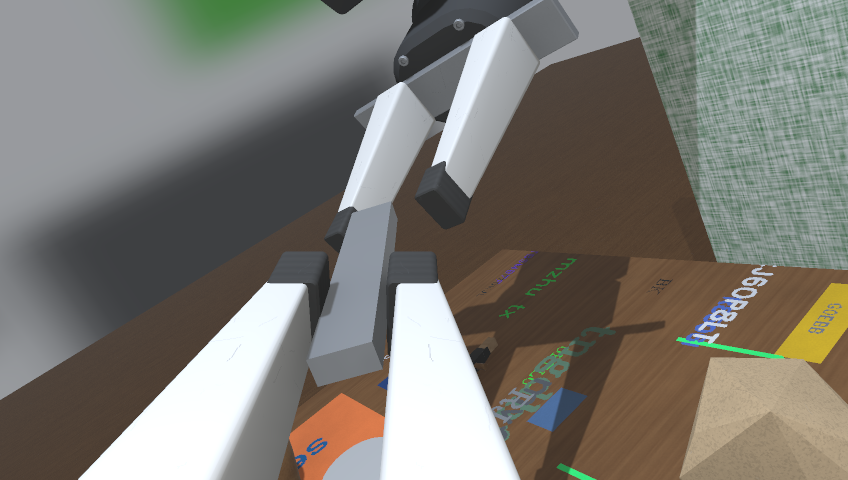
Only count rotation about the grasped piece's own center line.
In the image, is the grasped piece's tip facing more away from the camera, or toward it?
Away
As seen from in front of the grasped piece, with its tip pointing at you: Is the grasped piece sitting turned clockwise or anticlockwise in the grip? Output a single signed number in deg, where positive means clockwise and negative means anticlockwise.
18
